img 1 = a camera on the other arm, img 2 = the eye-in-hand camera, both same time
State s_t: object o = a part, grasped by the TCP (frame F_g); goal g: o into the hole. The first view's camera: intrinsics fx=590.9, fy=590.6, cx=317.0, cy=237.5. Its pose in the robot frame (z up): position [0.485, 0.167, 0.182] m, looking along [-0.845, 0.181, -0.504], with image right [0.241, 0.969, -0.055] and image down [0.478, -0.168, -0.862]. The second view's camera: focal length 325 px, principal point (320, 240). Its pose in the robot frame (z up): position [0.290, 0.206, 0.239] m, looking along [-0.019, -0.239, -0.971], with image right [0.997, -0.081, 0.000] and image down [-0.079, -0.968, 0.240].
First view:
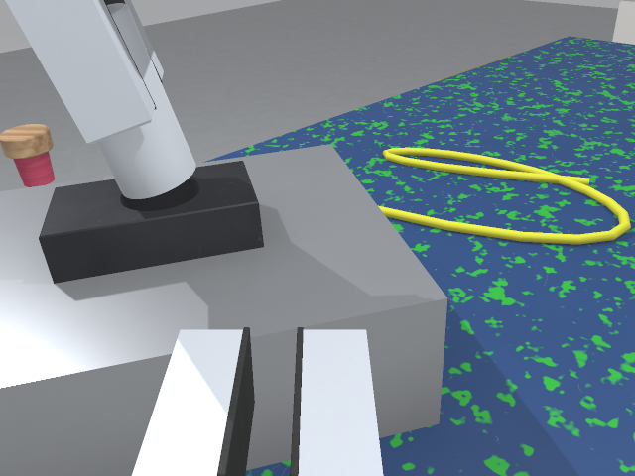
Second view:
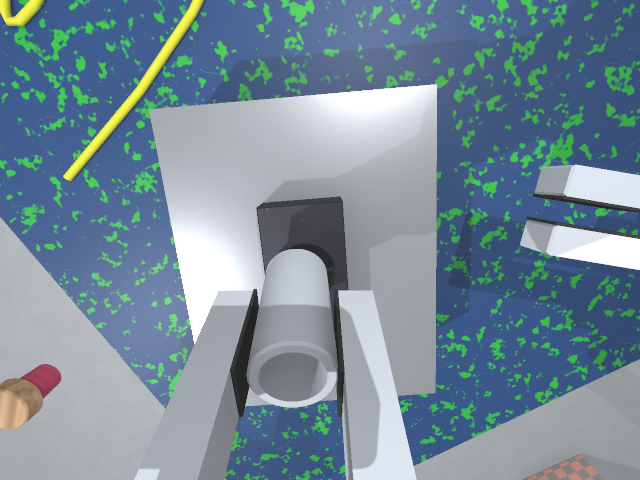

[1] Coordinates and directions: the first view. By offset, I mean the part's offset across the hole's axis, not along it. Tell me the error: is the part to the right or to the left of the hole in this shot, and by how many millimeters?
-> To the right, 1 millimeter
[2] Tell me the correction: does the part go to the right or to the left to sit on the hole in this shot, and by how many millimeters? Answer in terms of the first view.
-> To the left, 1 millimeter
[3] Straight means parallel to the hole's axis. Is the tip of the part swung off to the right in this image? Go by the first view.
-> Yes.
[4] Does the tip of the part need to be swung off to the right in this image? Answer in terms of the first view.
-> No.
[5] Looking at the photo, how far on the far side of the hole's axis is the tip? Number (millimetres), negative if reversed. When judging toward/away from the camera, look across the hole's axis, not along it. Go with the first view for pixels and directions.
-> 4
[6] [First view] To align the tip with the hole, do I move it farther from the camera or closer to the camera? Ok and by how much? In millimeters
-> 4 mm closer
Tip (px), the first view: (159, 177)
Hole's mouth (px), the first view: (160, 192)
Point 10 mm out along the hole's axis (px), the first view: (155, 167)
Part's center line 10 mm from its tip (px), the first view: (148, 154)
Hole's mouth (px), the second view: (305, 272)
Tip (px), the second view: (296, 275)
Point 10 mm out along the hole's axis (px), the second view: (304, 280)
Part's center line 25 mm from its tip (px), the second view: (295, 308)
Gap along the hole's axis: 4 mm
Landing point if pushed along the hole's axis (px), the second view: (297, 272)
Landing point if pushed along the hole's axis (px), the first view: (161, 188)
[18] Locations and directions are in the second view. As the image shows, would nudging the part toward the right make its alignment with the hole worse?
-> No
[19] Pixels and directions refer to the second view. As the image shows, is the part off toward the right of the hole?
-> No
